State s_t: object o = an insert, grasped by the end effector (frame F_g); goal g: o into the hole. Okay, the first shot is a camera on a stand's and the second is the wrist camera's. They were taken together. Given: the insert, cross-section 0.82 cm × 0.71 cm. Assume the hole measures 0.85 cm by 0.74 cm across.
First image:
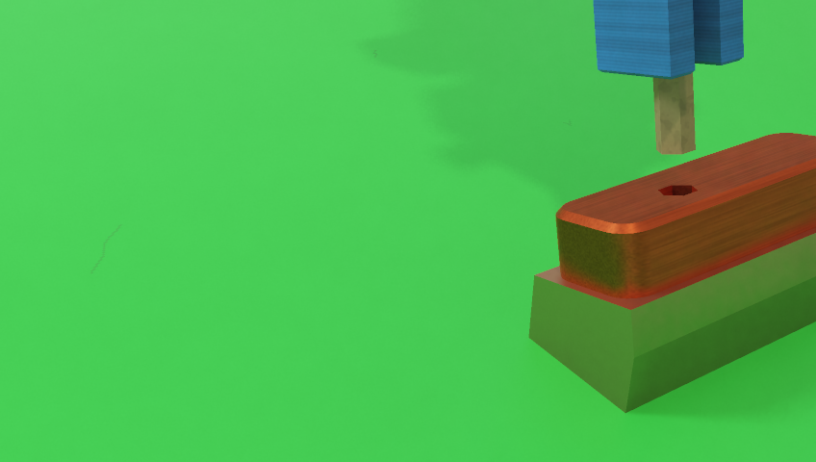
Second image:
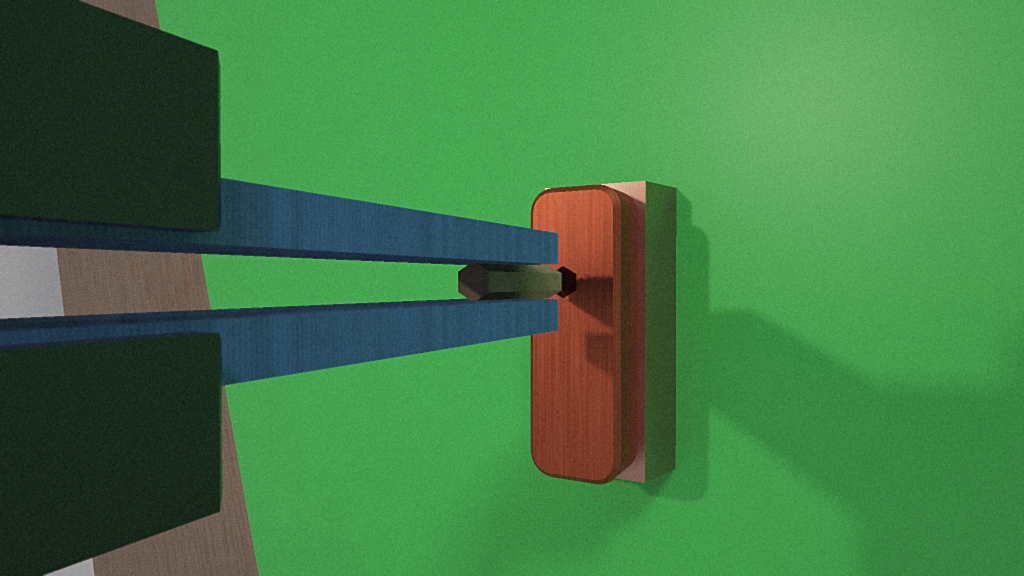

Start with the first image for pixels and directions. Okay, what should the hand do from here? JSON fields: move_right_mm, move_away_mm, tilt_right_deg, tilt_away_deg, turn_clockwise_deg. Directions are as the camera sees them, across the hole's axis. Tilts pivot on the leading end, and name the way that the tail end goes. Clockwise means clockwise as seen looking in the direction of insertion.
{"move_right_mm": 0.0, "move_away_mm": 0.1, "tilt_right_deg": 0, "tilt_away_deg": 0, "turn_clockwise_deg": 0}
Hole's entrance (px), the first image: (677, 190)
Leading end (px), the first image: (675, 149)
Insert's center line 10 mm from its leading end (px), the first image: (673, 103)
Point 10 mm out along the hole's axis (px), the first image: (675, 144)
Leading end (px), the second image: (548, 281)
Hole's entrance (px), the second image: (563, 282)
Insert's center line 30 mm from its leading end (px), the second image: (486, 281)
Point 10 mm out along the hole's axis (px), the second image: (546, 282)
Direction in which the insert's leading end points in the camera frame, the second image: [0.48, -0.01, 0.88]
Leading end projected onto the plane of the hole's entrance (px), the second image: (562, 281)
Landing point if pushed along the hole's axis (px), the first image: (677, 190)
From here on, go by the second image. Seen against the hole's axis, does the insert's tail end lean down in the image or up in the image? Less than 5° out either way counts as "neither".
neither
